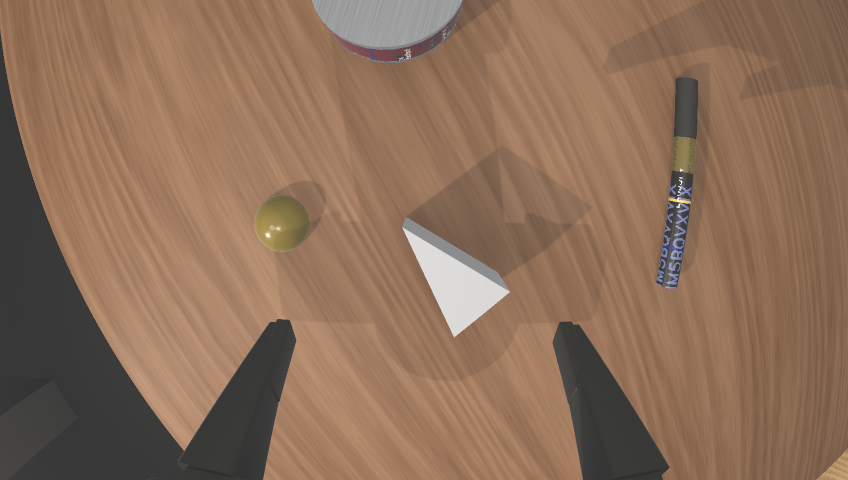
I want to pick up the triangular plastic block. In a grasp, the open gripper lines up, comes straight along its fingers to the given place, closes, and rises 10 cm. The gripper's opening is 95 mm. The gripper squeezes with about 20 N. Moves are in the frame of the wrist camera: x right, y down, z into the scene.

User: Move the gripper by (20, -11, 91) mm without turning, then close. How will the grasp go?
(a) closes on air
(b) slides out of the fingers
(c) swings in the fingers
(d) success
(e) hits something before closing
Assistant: d

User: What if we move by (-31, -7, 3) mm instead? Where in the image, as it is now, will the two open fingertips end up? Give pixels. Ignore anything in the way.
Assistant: (221, 305) and (469, 313)

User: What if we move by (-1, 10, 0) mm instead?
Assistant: (292, 355) and (551, 357)

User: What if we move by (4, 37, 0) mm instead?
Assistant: (309, 421) and (557, 422)

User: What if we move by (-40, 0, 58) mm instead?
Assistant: (256, 302) and (438, 308)
